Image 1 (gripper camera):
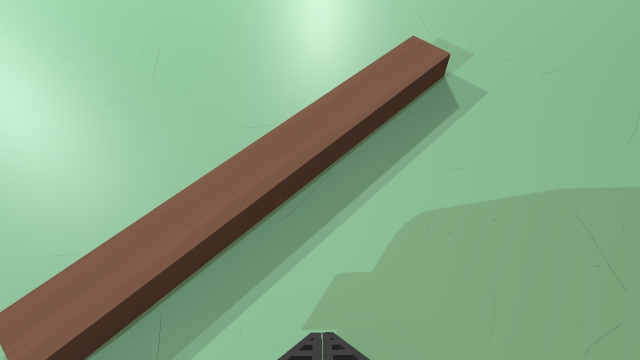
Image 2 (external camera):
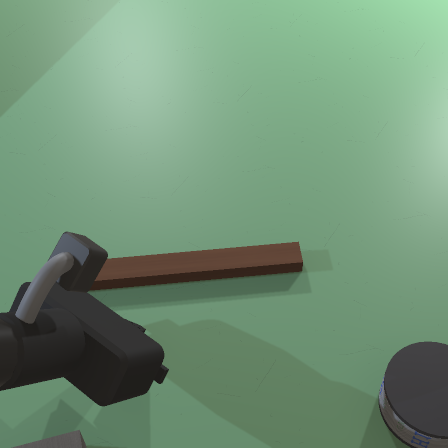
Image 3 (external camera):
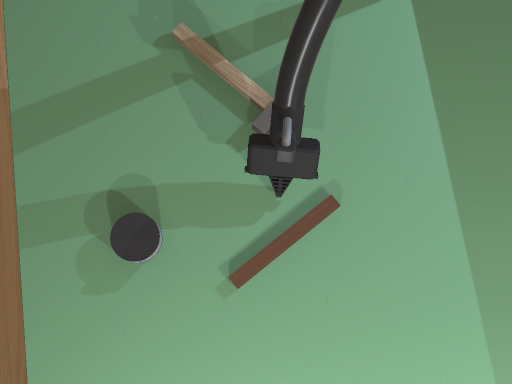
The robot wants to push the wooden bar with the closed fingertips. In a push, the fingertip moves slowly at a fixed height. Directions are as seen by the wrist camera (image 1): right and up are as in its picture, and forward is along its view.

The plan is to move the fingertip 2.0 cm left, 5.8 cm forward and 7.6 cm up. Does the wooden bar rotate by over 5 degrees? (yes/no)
no

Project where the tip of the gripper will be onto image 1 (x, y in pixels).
[279, 137]

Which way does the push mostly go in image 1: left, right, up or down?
up

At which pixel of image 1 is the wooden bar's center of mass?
[280, 163]

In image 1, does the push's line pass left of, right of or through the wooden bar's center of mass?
Through it
